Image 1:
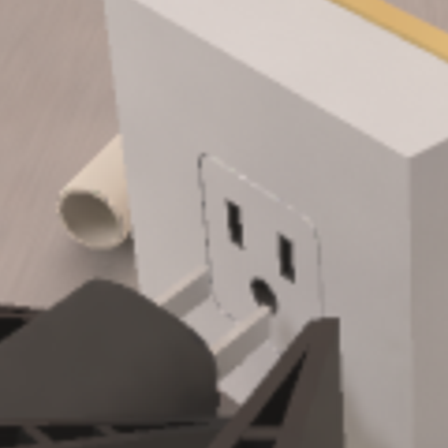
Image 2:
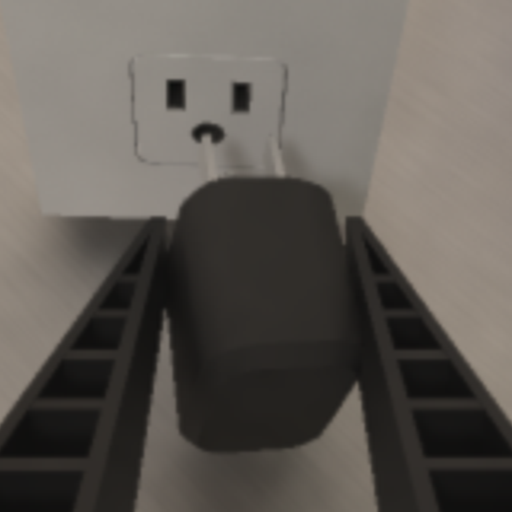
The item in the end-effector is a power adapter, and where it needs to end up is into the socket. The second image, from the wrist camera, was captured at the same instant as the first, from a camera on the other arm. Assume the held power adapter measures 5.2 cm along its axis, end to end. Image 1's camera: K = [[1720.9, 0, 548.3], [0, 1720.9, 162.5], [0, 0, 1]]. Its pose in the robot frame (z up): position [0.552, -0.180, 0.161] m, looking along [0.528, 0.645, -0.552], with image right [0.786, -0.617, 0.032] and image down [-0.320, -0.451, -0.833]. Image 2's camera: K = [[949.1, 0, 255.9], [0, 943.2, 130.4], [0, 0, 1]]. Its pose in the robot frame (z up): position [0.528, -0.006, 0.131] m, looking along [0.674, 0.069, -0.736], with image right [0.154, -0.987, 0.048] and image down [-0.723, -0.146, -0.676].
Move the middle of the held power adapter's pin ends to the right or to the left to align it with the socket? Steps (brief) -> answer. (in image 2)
Tip at [231, 161], socket at [208, 114]
Gap along the axis ≈ 9.2 mm
Pushed straight in, it lands at [232, 126]
Its miss has a component of 24.8 px to the right
Scale that way ≈ 5.02 px/mm
Offset = 24.8 / 5.02 = 4.9 mm
=> Left
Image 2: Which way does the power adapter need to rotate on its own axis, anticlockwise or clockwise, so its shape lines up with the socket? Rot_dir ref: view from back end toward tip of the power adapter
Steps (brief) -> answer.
Across its tip, its midline runs from [195, 160] to [266, 161]
Matched to the socket, that would run from [195, 164] to [267, 158]
So it's rolled about 9° clockwise
=> Anticlockwise
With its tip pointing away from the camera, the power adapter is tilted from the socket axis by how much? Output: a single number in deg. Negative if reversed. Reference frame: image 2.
-3
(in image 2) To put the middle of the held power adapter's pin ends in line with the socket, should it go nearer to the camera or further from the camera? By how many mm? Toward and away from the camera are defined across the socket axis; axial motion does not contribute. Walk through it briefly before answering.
Image 2: tip at [231, 161], socket at [208, 114]
Image 1: tip at [236, 322], socket at [262, 267]
Let g be the gap along the axis, d the offset away from image 2's camera, and s the offset to the right in image 2
s ≈ 4.9 mm
In image 2 it looks 8.9 mm out along the axis: 0.73 g + 0.69 d - 0.01 s = 8.9
In image 1 it looks 5.7 mm across the axis (down is positive): 0.73 d + 0.69 s = 5.7
Solving: g = 9.3 mm, d = 3.2 mm
=> Nearer, 3.2 mm
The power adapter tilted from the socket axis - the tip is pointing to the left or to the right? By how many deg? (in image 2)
Left, 9°
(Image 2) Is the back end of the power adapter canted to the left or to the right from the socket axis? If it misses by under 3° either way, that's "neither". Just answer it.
Right
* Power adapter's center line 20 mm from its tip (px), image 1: [143, 396]
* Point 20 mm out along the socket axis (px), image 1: [158, 322]
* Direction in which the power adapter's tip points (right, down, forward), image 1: [0.56, -0.48, 0.67]
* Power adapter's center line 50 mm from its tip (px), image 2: [272, 403]
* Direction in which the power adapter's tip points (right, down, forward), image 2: [-0.15, -0.77, 0.62]
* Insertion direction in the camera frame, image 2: [0.00, -0.74, 0.68]
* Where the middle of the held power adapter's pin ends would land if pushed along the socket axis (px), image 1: [283, 297]
